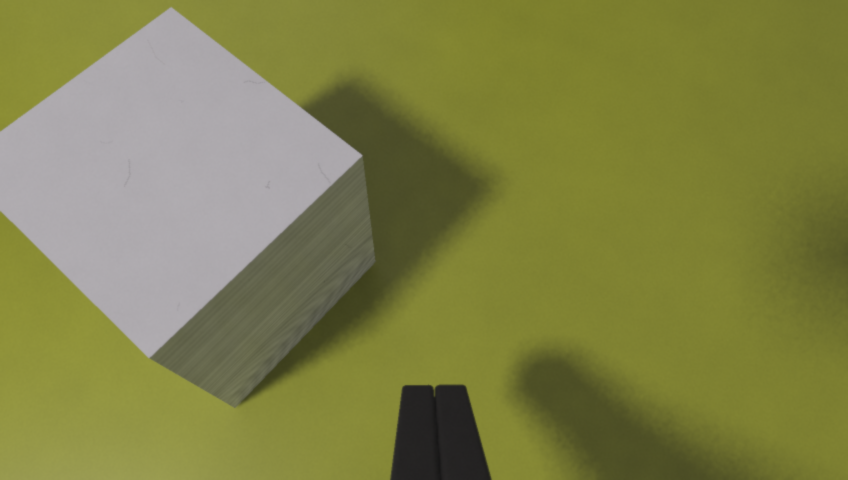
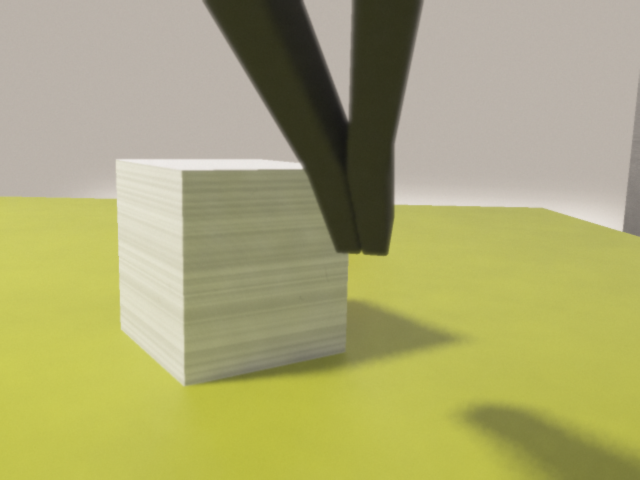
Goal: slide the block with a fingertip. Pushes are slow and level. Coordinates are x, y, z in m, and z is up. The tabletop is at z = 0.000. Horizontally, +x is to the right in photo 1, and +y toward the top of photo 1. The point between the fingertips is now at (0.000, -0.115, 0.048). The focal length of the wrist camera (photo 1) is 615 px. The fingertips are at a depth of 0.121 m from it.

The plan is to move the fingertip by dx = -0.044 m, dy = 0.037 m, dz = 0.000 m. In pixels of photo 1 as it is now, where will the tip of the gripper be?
(233, 238)

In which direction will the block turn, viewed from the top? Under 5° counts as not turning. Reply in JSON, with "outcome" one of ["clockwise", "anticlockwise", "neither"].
{"outcome": "neither"}
